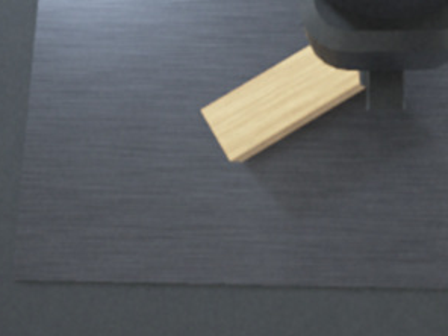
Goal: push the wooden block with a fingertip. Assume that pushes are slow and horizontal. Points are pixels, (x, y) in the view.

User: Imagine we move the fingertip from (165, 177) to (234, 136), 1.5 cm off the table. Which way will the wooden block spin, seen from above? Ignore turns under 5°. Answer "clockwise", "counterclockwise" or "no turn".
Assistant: no turn
